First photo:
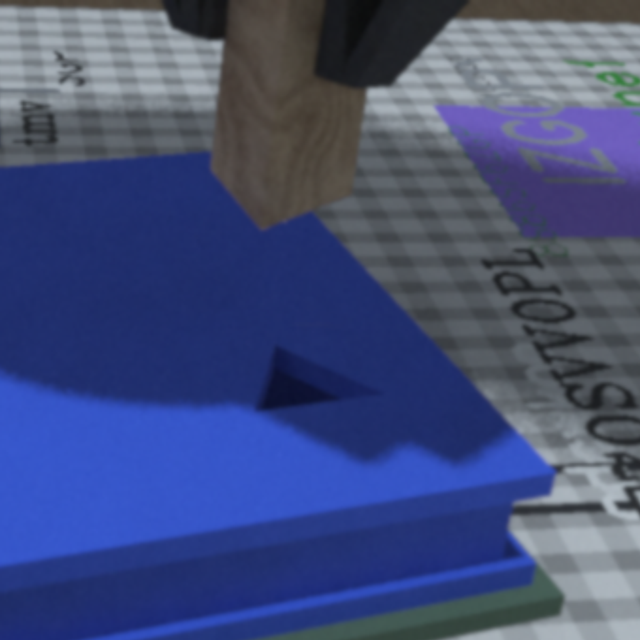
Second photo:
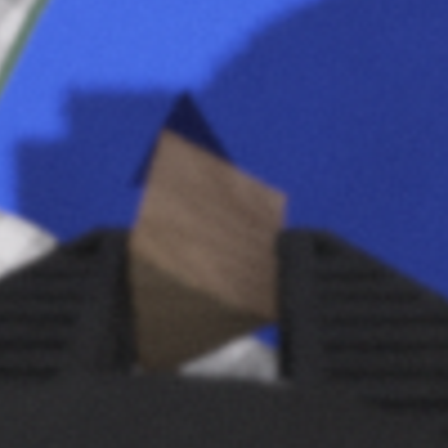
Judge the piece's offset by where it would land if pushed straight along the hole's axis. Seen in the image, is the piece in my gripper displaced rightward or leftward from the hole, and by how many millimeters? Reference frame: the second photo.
Rightward, 3.2 mm
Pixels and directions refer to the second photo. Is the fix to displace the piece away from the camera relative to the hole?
Yes
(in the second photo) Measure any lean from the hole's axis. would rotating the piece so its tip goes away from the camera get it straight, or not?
yes
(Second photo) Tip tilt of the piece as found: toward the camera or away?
As found, the tip is tilted 3° toward the camera.
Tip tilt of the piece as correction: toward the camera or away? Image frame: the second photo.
As correction, the tip should be tilted 3° away from the camera.
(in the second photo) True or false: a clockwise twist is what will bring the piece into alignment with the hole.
True
